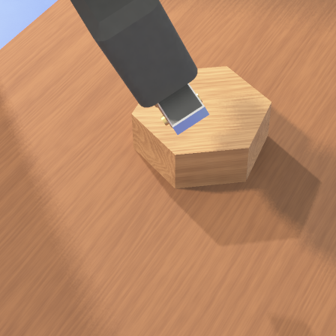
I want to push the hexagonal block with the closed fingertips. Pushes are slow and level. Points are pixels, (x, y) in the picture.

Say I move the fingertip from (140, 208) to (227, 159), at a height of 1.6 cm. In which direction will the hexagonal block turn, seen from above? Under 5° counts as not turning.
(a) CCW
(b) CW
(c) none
a
